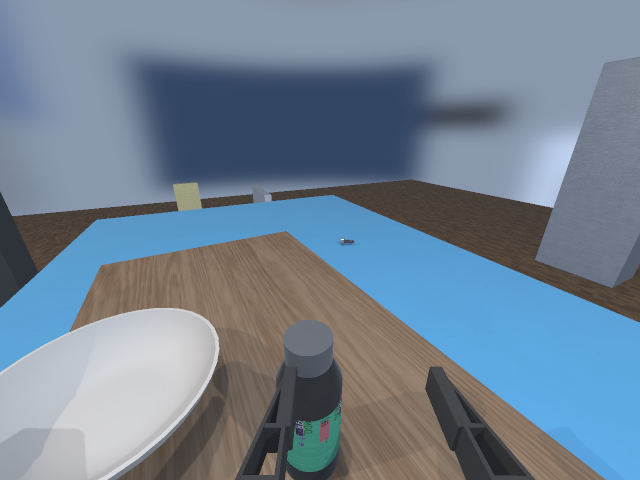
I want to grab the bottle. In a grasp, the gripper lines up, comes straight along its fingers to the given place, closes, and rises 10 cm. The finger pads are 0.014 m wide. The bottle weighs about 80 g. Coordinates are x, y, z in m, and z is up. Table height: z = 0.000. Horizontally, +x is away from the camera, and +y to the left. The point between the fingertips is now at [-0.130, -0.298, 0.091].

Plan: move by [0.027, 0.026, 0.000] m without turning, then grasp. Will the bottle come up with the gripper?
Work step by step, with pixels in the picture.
Open fingertips: [258, 339] and [366, 339]
Their height above the table: 0.091 m
Way in: clear.
The fingers overlap it by 0.025 m from their tips.
Width at the pads: 0.029 m
Once gripped, the pads press on it about 25° from head-on.
Weight: about 80 g
Center of mass: [310, 405]
The pads can hold that.
Answer: Yes
